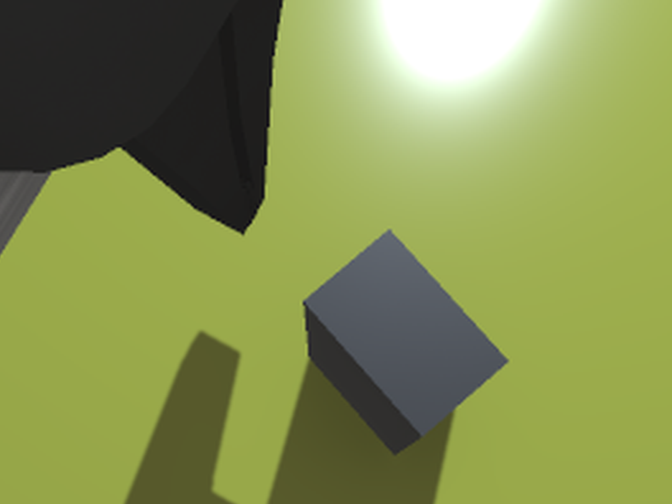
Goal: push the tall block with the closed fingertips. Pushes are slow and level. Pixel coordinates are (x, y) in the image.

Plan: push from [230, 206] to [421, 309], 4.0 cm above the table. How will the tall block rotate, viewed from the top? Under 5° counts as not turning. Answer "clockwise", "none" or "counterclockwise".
clockwise
